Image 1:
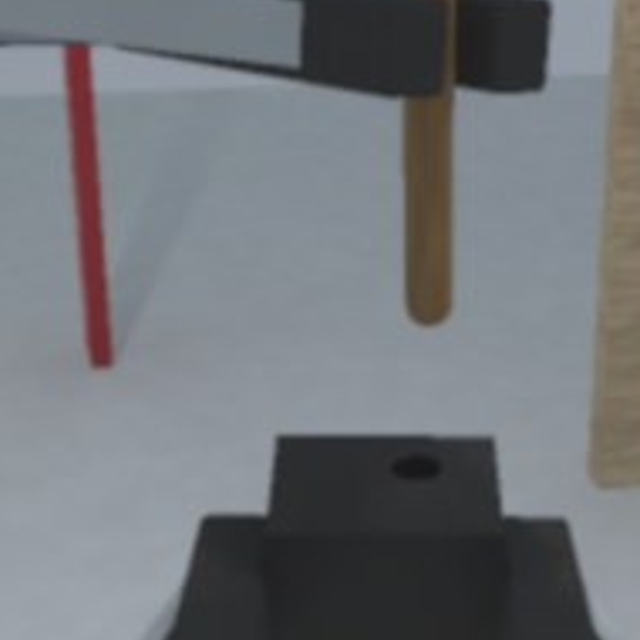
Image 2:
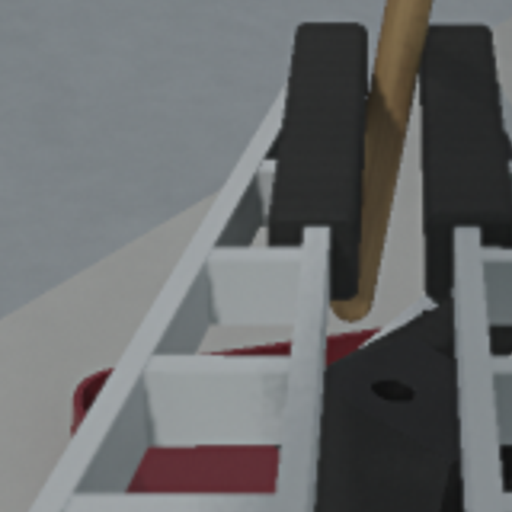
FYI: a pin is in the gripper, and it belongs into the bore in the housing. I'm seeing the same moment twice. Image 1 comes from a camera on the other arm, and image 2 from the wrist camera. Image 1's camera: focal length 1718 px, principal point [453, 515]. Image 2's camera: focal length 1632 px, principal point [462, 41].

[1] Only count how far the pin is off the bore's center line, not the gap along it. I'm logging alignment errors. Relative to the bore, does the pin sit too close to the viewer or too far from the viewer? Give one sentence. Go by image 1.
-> It sits too far from the viewer.
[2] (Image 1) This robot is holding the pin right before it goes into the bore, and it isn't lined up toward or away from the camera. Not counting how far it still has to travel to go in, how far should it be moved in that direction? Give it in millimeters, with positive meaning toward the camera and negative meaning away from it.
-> +9 mm
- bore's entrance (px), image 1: [416, 466]
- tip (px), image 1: [429, 324]
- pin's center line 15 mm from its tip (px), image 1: [428, 174]
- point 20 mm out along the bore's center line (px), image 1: [419, 272]
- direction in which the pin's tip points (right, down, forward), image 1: [0.00, 0.86, 0.50]
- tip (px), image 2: [347, 319]
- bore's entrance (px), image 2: [393, 390]
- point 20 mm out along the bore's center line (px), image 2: [426, 227]
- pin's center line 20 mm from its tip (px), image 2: [380, 147]
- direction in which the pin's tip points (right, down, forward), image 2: [-0.19, 0.93, 0.30]
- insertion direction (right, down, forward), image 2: [-0.19, 0.94, 0.27]
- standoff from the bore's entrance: 11 mm
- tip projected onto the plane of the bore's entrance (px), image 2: [330, 407]
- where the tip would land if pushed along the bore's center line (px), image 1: [427, 421]
